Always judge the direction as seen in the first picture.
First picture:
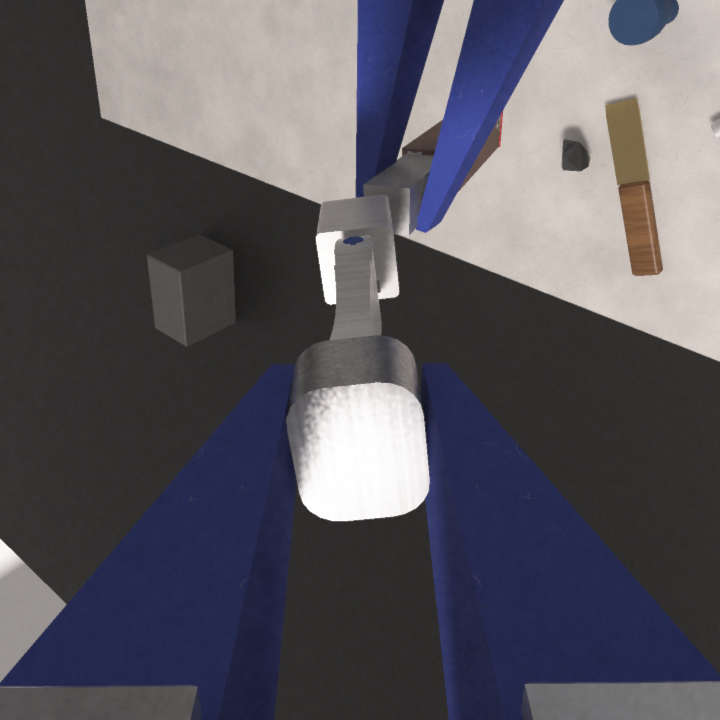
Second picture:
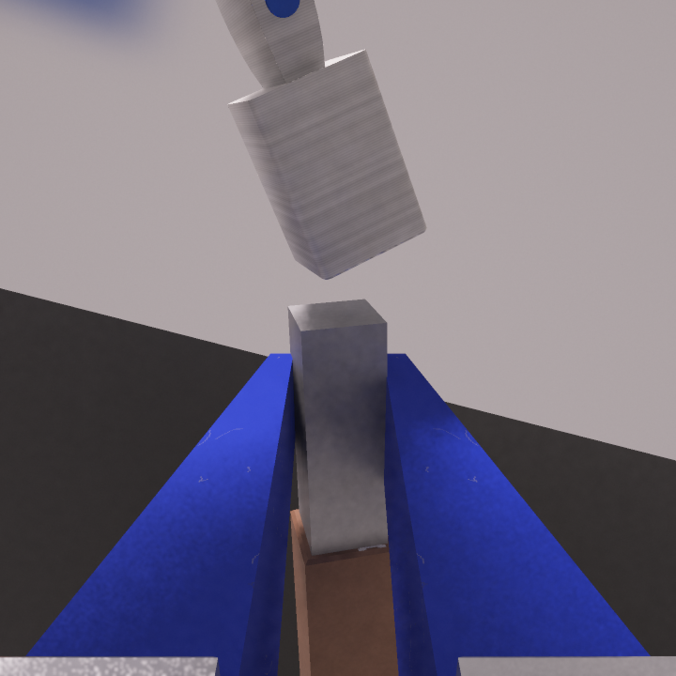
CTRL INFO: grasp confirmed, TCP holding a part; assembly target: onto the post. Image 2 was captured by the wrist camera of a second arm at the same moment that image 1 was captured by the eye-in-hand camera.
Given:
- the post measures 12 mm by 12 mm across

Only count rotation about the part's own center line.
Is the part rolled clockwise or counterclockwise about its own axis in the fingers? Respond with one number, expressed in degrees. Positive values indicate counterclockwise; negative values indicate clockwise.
+6
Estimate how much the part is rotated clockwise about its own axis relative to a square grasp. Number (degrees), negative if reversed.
-6
